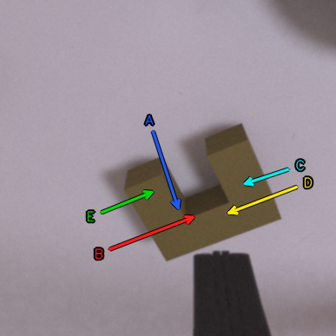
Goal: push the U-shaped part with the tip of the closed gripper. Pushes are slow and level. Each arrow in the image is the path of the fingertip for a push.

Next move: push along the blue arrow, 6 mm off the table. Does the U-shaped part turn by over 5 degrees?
Yes
